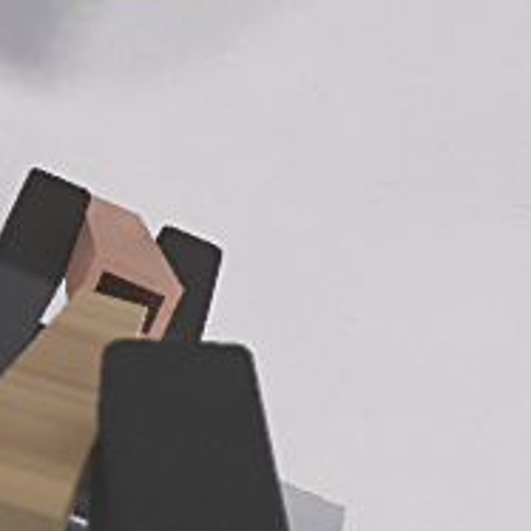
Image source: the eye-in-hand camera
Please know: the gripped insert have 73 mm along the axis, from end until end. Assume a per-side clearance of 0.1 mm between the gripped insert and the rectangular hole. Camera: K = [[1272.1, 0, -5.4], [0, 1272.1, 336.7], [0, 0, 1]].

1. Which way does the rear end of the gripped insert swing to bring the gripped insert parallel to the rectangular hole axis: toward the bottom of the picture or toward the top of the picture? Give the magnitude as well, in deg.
down, 4°

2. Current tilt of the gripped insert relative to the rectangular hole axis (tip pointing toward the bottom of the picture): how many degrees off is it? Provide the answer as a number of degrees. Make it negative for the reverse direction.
4

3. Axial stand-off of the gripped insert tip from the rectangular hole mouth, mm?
Hard to tell from nearly end-on: roughly 0 to 15 mm. A look from the side would settle it.

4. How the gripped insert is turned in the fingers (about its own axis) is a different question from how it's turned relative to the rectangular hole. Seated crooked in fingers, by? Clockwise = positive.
+12°

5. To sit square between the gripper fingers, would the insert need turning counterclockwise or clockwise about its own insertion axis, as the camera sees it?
Counterclockwise

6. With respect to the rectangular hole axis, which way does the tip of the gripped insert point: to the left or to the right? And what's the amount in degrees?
right, 8°
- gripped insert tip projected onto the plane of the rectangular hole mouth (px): [103, 301]
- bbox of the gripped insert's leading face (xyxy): [68, 288, 147, 349]
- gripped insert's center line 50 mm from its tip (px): [41, 429]
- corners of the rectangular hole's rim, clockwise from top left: [103, 269], [165, 296], [147, 335], [85, 309]

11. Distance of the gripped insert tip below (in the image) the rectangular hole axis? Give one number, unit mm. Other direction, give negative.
-0.1

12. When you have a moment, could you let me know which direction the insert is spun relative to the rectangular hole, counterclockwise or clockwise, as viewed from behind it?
Counterclockwise
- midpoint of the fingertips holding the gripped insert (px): [20, 443]
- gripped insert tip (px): [107, 318]
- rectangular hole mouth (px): [125, 302]
